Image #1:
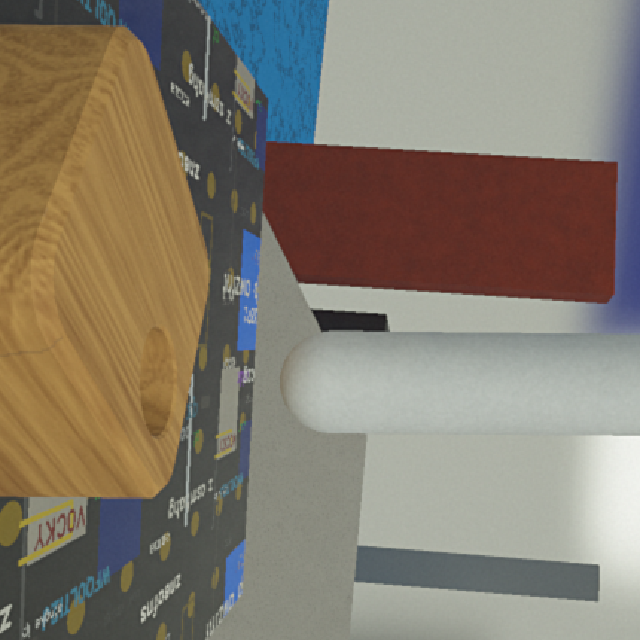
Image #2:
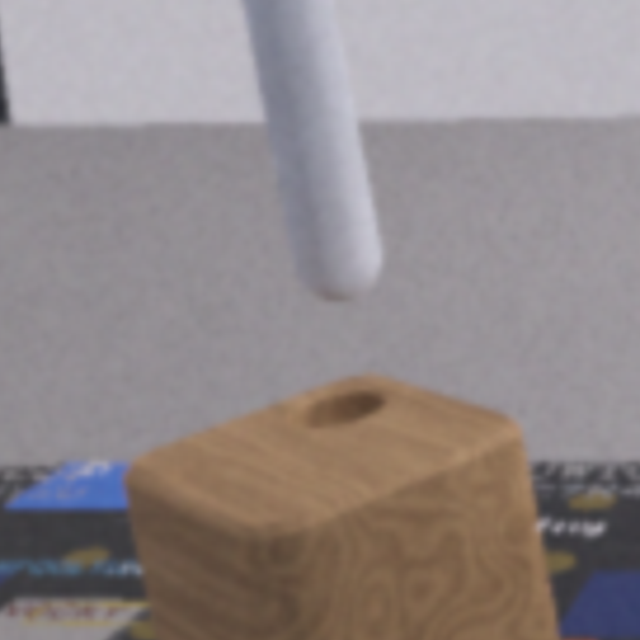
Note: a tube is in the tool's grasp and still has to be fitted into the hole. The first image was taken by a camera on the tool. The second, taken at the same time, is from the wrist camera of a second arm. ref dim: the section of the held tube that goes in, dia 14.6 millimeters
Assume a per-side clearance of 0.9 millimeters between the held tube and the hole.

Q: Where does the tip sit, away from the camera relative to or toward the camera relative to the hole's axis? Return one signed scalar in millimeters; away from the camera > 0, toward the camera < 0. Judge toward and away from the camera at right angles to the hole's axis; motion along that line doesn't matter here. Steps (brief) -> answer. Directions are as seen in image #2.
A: Image #2: tip at (345, 299), hole at (337, 408)
Image #1: tip at (281, 381), hole at (160, 381)
Let g be the gap along the axis, d the offset away from image #2's camera, and s the offset to the right in image #2
s ≈ 4.7 mm
In image #2 it looks 17.3 mm out along the axis: 0.95 g + 0.31 d = 17.3
In image #1 it looks -0.1 mm across the axis (down is positive): 0.88 d + 0.47 s = -0.1
Solving: g = 19.1 mm, d = -2.6 mm
Answer: -2.6
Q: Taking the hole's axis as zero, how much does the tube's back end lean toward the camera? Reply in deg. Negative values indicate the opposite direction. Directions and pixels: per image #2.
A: 0
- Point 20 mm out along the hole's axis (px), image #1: (293, 382)
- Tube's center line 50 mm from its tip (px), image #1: (629, 384)
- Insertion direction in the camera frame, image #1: [-1.00, -0.01, 0.00]
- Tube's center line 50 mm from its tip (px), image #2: (288, 6)
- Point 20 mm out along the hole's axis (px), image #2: (315, 295)
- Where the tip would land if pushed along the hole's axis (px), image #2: (365, 407)
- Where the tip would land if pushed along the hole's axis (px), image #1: (148, 380)
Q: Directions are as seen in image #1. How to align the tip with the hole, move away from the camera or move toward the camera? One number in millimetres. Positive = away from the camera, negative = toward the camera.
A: 5.4
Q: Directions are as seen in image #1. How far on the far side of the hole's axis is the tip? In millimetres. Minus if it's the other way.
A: -5.4
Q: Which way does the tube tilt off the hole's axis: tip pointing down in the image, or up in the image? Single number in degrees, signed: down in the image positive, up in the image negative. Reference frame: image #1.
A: 0
